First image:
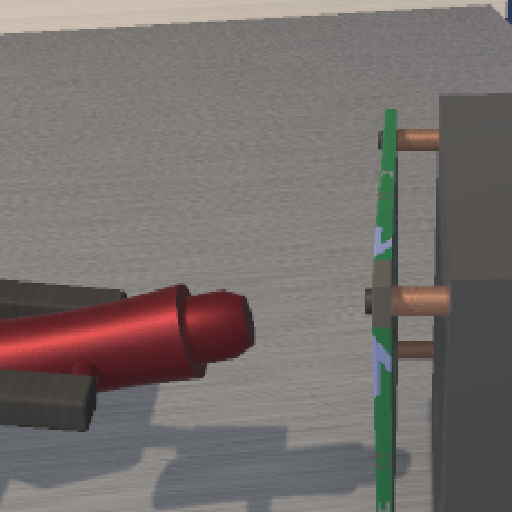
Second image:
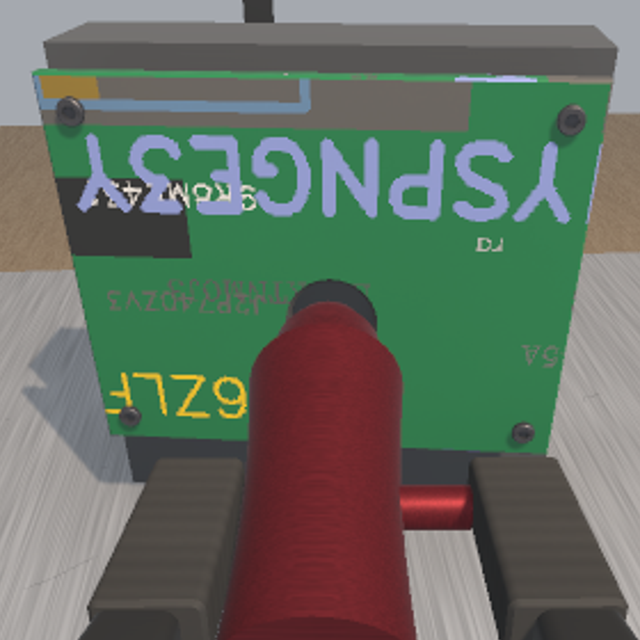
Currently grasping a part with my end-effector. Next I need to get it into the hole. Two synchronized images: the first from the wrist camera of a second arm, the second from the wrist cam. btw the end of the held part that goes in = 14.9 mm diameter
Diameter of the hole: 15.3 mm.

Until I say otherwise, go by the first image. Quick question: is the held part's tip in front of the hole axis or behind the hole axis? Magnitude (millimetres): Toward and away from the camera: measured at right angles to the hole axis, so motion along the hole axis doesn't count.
in front, 8.4 mm
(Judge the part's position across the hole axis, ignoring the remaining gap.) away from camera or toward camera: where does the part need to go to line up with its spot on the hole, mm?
away from camera, 8.4 mm
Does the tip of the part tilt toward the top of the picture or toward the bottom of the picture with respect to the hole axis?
up
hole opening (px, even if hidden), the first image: [381, 362]
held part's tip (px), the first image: [248, 320]
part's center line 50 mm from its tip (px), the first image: [29, 362]
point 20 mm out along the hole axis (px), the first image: [293, 362]
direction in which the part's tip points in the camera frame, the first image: [0.98, -0.17, -0.10]
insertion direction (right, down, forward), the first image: [1.00, 0.01, -0.06]
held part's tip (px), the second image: [328, 332]
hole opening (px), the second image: [331, 323]
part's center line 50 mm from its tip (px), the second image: [318, 615]
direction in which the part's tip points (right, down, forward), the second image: [0.00, -0.73, 0.68]
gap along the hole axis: 28.5 mm
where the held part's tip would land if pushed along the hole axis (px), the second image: [345, 259]
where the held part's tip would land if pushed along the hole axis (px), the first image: [380, 320]
